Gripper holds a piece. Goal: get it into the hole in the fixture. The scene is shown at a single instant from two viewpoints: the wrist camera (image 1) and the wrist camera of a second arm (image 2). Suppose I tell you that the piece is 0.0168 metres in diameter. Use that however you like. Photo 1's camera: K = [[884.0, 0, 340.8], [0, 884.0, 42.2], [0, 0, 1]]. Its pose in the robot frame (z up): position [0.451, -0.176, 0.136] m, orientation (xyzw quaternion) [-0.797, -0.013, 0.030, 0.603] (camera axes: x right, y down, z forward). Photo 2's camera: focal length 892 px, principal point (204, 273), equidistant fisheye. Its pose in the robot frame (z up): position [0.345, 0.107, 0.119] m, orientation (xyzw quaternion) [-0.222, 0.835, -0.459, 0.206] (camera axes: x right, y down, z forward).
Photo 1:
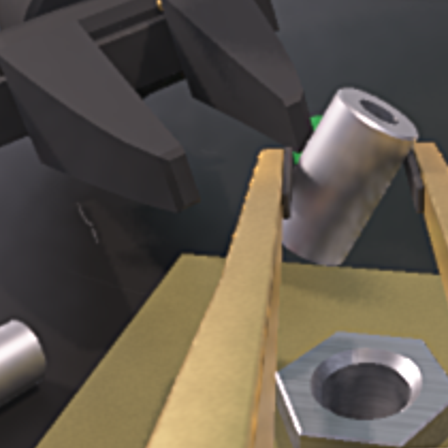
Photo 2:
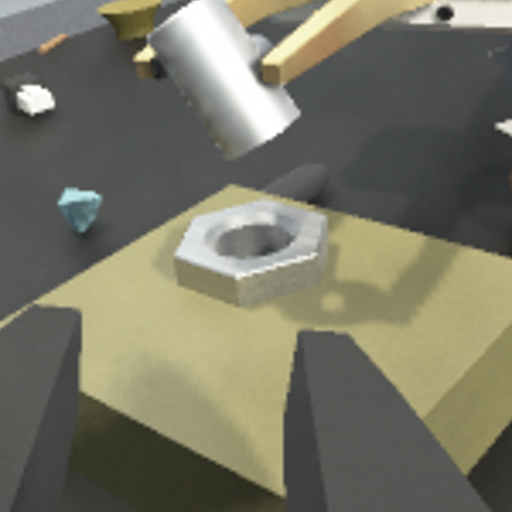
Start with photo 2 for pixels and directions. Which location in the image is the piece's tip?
(264, 136)
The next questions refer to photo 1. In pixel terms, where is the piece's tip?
(305, 236)
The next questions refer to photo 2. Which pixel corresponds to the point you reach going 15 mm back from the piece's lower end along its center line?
(220, 71)
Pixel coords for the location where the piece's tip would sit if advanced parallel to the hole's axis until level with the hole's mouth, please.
(278, 257)
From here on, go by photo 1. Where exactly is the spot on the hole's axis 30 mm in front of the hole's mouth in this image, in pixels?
(361, 238)
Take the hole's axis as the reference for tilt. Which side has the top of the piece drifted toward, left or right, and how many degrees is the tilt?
Right, 30°
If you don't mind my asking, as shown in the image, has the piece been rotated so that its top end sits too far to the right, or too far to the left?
Its top end sits 30° too far to the right.
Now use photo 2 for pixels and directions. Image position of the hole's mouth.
(251, 234)
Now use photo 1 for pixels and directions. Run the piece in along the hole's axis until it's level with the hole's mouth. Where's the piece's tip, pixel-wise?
(311, 359)
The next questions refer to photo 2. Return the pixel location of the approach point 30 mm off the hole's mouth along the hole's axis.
(234, 104)
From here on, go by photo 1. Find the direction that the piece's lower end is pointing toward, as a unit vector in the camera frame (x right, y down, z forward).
[-0.48, 0.85, 0.22]
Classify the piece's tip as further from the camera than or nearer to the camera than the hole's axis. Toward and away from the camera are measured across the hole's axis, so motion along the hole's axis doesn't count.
further
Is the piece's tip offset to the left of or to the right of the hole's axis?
left
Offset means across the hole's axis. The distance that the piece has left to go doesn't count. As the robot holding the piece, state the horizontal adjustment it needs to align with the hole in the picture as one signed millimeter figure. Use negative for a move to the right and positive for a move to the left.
-10.2 mm
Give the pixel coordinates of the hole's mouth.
(365, 382)
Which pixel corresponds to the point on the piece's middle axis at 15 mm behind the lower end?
(343, 171)
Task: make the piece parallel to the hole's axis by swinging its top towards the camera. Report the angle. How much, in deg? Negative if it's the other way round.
0
